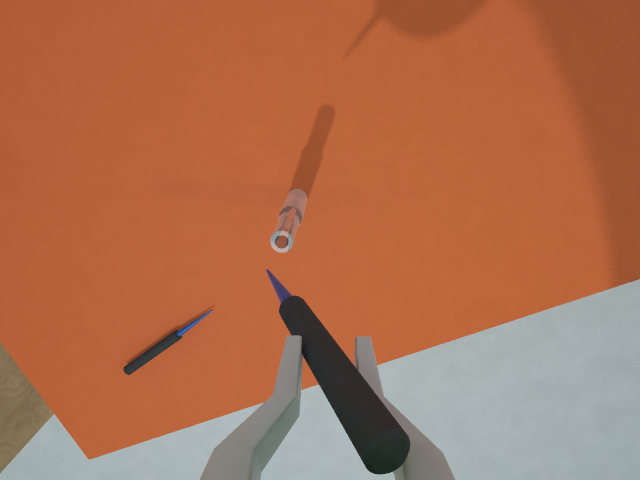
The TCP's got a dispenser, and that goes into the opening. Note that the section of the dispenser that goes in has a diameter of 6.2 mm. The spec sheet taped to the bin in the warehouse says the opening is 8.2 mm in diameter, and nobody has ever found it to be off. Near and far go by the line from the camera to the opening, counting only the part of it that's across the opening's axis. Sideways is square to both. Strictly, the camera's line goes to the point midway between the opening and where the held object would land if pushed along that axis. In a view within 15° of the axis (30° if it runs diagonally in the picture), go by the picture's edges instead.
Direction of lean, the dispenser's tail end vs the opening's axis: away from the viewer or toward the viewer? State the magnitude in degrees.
11° toward
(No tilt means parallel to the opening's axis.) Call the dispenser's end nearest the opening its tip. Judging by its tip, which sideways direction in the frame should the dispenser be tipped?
Right
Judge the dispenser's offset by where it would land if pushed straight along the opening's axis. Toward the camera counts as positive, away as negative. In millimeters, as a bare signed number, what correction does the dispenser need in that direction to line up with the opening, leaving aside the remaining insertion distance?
-3.7
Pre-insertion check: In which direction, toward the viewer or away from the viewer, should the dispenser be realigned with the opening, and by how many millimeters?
Away from the viewer, 3.7 mm
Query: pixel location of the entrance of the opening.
(281, 241)
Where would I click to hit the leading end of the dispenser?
(267, 270)
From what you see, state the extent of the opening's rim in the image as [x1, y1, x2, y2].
[274, 235, 288, 248]
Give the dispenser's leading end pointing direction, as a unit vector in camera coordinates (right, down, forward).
[-0.32, -0.23, 0.92]
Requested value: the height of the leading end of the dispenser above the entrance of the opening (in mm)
53.1
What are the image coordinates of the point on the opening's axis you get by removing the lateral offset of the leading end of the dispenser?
(268, 278)
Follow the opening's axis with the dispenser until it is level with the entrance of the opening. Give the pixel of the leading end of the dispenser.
(281, 235)
